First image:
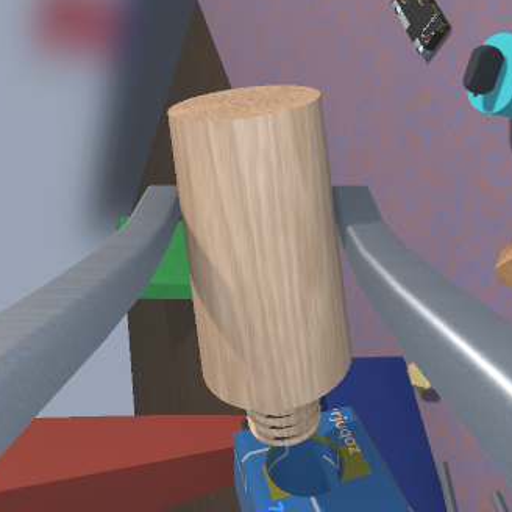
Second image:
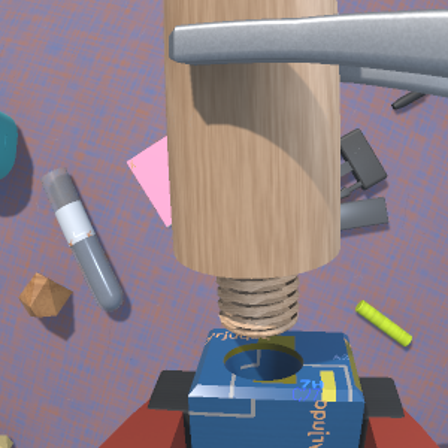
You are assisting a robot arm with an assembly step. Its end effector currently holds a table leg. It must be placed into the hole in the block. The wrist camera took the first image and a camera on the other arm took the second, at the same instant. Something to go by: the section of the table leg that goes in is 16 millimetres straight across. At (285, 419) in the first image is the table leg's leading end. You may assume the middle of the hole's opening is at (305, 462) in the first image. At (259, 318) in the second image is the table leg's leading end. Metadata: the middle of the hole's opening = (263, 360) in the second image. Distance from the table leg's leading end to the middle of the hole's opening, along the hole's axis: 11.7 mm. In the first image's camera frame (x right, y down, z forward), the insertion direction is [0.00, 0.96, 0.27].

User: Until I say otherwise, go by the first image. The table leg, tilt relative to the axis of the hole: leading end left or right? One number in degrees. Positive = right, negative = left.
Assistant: +6.4
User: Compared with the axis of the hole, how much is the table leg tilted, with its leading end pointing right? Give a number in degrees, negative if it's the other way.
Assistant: +6.4
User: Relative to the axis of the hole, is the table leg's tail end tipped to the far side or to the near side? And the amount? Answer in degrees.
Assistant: 0.0°
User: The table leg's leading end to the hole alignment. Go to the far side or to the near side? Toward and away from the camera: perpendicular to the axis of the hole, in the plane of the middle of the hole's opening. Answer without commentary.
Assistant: Far side
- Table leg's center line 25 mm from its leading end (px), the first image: (271, 315)
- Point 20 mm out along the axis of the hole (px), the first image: (306, 384)
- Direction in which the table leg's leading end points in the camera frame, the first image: [0.11, 0.96, 0.26]
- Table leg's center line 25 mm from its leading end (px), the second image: (255, 194)
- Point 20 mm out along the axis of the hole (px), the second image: (265, 271)
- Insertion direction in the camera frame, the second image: [-0.02, 0.91, 0.41]
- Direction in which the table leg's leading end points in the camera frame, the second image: [0.02, 0.87, 0.50]
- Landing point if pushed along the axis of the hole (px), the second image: (258, 370)
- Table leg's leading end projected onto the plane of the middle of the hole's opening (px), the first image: (284, 463)
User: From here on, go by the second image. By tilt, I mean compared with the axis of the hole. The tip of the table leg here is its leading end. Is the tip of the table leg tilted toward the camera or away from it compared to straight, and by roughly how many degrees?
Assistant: Away from the camera, 6.0°
